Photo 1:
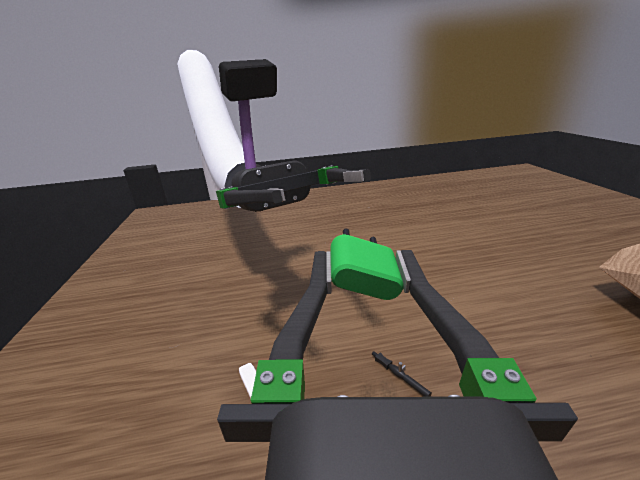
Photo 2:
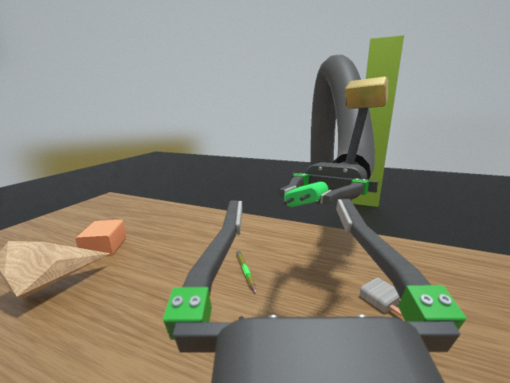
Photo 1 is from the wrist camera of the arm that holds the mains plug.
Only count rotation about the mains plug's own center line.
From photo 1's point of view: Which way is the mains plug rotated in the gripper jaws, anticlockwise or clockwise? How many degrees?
clockwise, 20.4 degrees
